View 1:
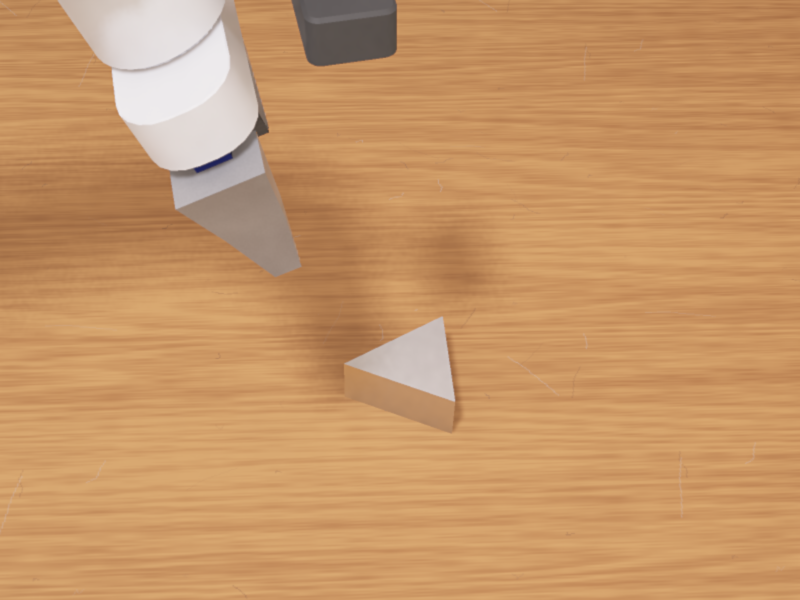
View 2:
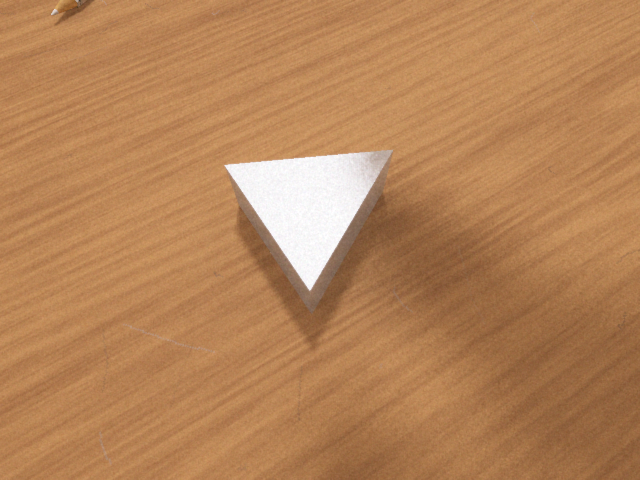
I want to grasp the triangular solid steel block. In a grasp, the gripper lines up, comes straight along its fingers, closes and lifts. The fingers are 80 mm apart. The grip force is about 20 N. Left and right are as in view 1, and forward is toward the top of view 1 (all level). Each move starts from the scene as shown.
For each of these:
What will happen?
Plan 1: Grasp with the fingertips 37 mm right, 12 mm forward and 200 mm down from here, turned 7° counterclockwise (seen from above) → A finger hits the table on the way in.
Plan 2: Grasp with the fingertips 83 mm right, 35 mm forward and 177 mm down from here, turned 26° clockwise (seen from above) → It's held firmly, and lifts cleanly.
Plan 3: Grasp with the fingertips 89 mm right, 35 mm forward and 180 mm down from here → It's held firmly, and lifts cleanly.
